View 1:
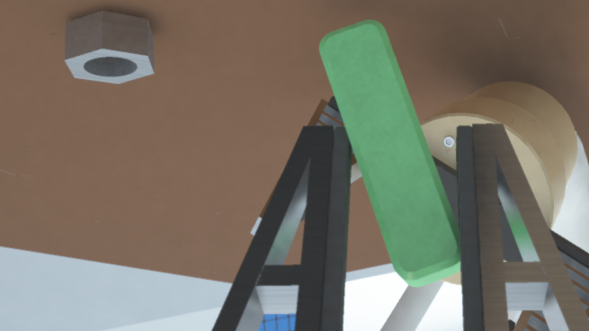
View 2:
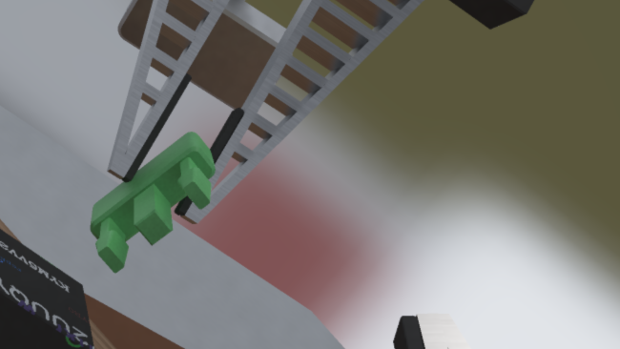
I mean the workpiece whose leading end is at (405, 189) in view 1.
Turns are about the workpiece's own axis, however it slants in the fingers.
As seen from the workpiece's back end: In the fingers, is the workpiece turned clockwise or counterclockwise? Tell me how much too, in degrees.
19° counterclockwise
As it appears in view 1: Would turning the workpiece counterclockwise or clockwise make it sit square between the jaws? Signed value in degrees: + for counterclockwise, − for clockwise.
-19
